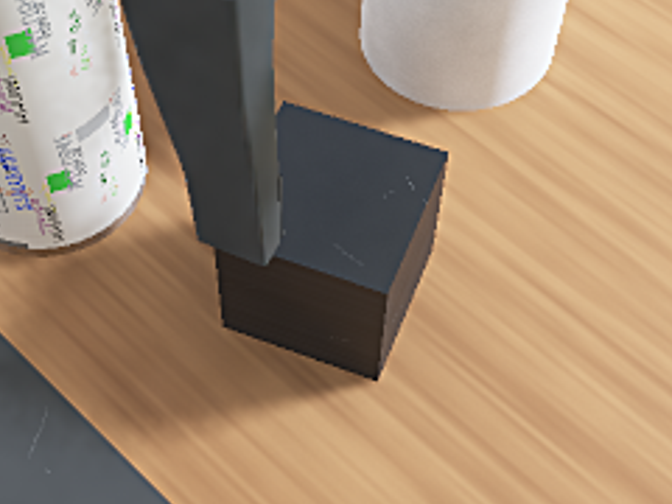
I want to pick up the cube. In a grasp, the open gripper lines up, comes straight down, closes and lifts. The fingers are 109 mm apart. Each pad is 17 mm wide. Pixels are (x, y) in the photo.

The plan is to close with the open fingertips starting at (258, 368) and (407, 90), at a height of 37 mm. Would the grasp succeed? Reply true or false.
true
